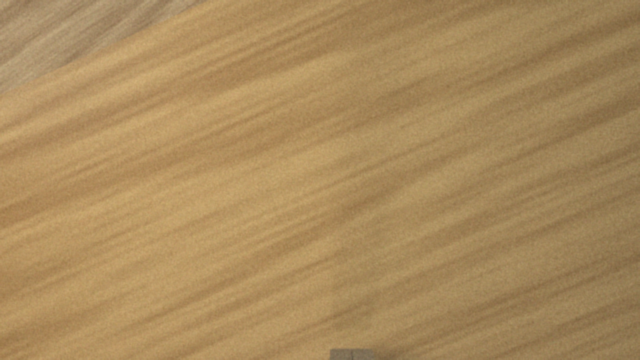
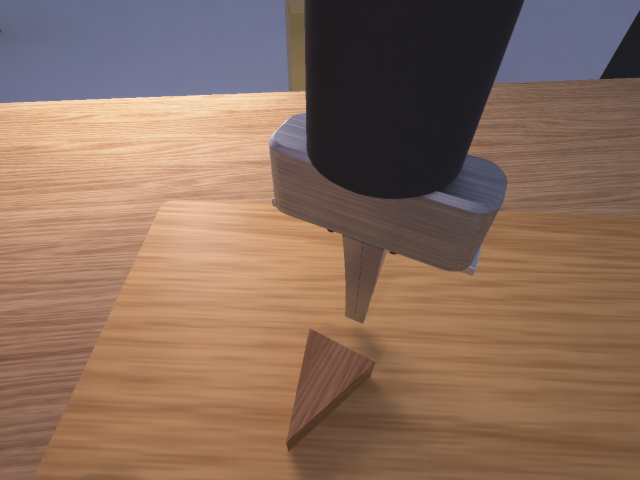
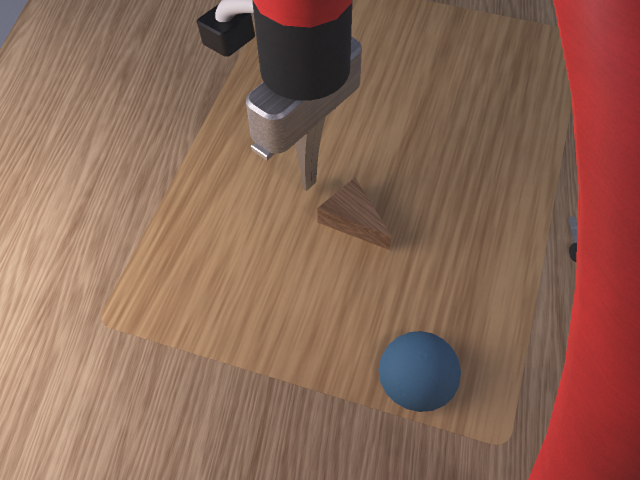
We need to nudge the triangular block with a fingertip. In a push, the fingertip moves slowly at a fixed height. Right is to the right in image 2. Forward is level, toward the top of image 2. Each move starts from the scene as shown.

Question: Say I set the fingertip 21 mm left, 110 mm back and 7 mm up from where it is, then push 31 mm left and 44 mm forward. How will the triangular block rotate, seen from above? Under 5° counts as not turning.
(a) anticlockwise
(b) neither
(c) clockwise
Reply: c

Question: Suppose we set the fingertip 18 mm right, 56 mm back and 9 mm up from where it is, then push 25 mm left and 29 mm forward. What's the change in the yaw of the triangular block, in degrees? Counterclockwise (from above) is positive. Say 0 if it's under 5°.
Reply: 40

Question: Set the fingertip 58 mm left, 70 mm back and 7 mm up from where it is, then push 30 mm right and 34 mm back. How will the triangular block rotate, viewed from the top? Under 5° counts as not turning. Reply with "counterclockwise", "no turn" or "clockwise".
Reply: counterclockwise

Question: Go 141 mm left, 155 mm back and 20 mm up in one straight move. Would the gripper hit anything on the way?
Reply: Yes

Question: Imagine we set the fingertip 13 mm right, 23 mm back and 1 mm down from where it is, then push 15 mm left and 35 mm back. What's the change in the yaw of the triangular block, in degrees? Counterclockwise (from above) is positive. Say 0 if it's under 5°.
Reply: -32

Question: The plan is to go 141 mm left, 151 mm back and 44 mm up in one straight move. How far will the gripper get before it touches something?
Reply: About 30 mm

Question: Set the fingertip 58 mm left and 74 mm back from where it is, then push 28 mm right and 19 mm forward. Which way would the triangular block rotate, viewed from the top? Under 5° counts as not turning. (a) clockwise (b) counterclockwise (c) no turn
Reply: b

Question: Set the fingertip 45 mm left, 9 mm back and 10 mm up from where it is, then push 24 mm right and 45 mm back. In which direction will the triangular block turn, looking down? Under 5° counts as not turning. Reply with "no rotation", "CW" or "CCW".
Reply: CW

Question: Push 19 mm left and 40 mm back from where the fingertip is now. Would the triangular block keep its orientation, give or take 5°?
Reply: Yes

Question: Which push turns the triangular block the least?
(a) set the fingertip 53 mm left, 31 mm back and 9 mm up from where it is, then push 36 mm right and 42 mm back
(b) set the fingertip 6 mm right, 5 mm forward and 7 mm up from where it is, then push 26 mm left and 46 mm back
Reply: (b)
